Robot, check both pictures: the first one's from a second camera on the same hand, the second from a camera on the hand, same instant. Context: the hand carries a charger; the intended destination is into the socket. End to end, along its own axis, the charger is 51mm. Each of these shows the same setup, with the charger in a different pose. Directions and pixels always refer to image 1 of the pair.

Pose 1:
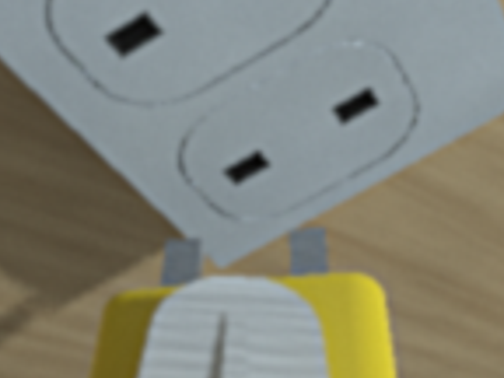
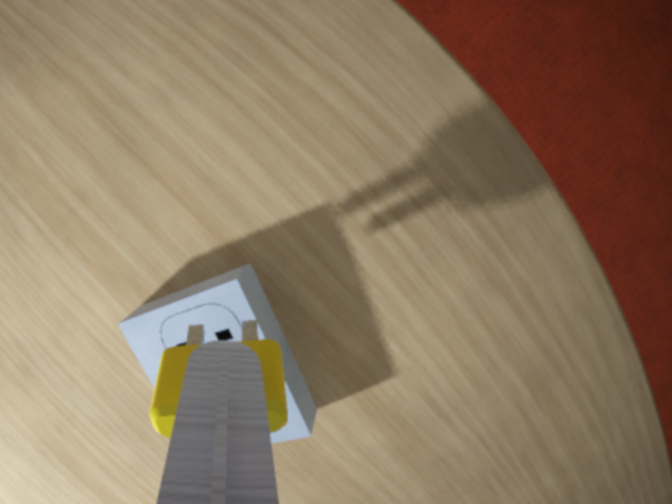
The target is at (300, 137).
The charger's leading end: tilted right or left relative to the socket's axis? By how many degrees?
13° right
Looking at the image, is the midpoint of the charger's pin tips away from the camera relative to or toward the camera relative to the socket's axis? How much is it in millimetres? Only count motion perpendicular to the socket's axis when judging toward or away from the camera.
10.8 mm away
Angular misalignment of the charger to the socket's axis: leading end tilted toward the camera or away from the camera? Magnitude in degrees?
16° away
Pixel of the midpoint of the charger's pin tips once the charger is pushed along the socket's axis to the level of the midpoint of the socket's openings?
(234, 206)
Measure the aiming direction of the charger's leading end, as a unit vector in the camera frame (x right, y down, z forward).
[0.03, -0.56, 0.83]

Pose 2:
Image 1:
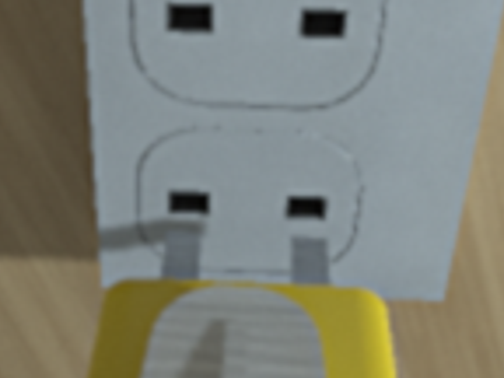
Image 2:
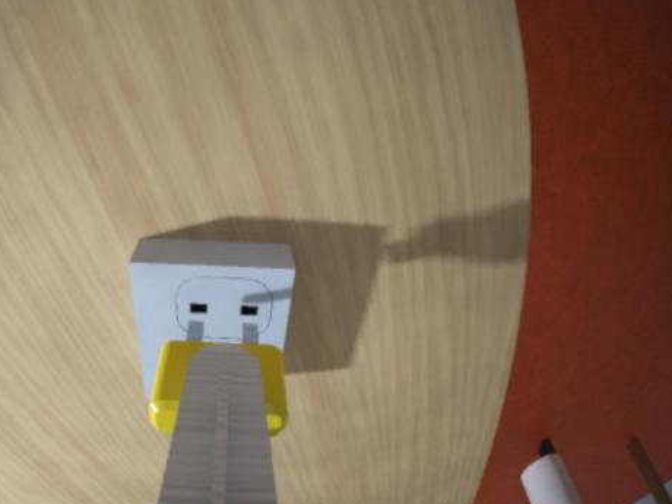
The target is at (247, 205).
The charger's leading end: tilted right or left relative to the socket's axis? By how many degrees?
0°
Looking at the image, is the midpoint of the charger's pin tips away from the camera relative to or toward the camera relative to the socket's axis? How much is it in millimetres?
0.0 mm
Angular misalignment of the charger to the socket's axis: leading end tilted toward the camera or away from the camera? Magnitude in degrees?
0°
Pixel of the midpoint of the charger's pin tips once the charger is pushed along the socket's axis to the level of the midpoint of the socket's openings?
(247, 205)
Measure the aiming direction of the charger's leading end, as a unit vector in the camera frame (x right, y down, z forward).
[0.03, -0.56, 0.83]

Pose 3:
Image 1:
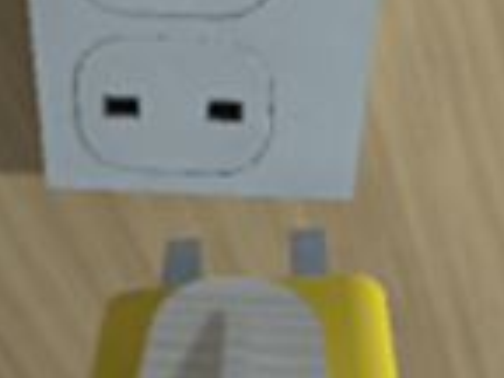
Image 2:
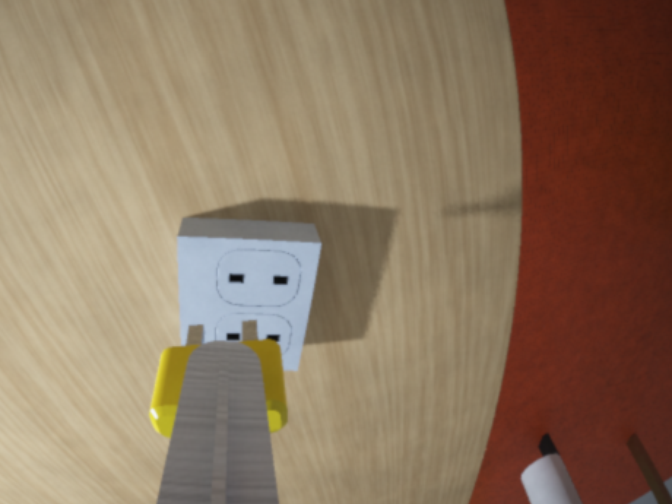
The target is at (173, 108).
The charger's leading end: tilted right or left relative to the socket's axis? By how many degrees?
0°
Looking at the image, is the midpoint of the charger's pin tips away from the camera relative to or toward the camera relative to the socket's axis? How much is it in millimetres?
1.2 mm away
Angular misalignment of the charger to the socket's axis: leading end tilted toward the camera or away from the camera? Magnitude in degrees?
0°
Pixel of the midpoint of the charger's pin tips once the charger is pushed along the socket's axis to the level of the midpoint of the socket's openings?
(250, 121)
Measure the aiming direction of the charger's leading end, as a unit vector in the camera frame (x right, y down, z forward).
[0.03, -0.56, 0.83]

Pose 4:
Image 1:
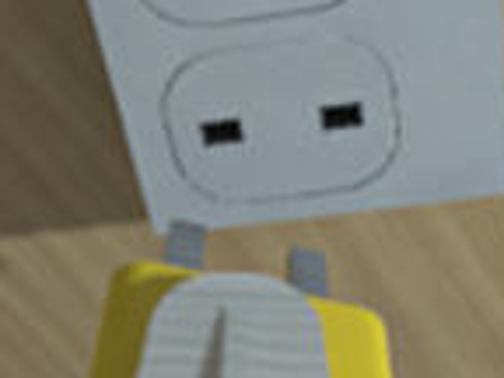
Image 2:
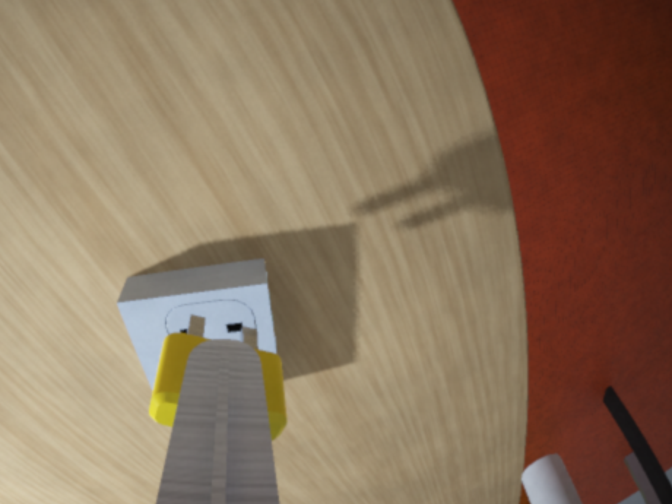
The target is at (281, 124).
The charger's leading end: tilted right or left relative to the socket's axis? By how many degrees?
0°
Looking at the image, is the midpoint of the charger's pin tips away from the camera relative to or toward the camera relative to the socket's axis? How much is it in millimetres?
15.6 mm away
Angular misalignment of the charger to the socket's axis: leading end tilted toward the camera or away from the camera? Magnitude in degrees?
0°
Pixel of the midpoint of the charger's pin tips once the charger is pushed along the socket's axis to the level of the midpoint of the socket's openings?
(248, 193)
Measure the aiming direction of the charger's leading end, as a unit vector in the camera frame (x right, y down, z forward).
[0.03, -0.56, 0.83]

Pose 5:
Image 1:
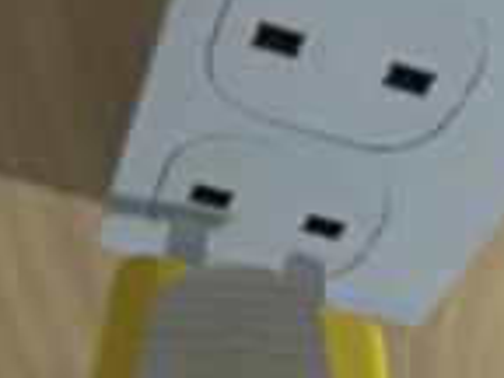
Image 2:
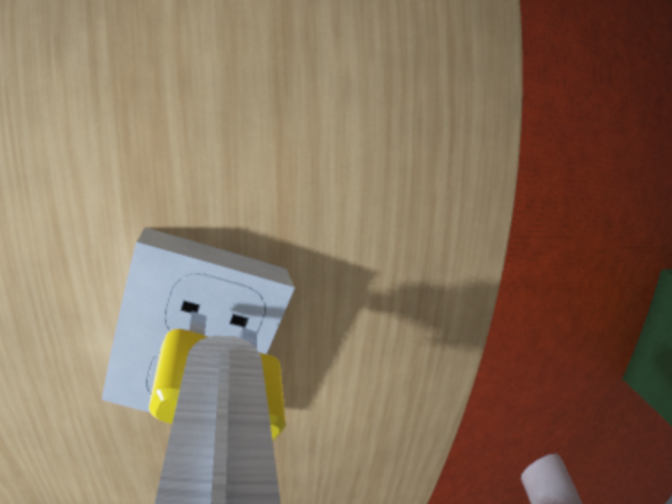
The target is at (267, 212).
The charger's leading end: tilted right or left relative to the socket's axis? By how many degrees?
3° left
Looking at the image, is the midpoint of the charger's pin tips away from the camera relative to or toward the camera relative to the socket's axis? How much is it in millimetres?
0.2 mm toward
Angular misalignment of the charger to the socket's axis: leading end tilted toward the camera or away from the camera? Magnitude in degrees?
10° away
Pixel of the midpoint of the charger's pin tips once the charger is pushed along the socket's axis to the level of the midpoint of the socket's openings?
(249, 209)
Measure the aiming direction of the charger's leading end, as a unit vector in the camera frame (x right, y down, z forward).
[0.03, -0.56, 0.83]

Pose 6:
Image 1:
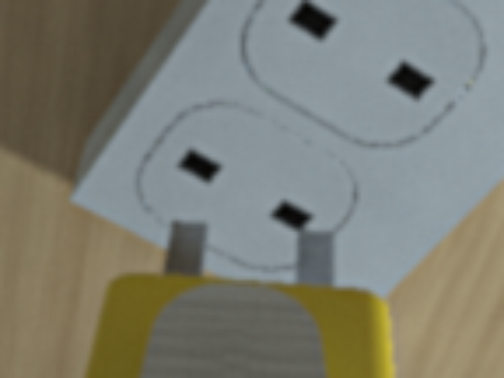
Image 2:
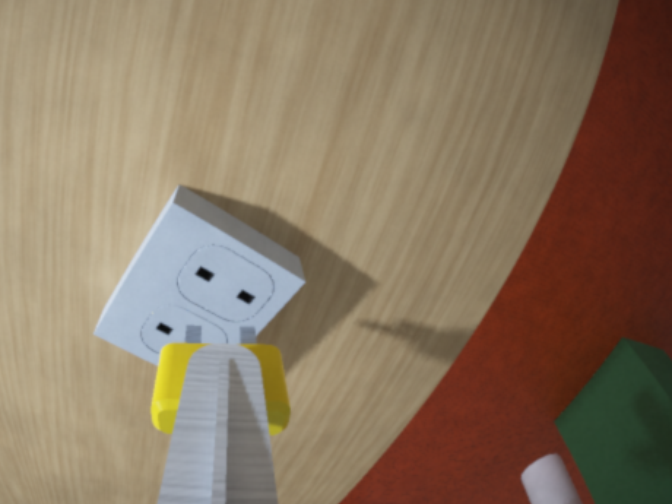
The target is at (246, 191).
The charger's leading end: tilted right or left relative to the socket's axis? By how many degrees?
2° right
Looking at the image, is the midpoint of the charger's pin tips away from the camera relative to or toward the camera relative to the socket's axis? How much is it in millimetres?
7.1 mm toward
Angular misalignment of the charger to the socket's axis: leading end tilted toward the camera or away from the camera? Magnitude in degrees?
3° toward
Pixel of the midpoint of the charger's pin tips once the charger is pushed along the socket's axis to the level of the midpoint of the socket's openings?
(254, 162)
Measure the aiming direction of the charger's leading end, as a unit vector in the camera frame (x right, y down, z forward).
[0.07, -0.61, 0.79]
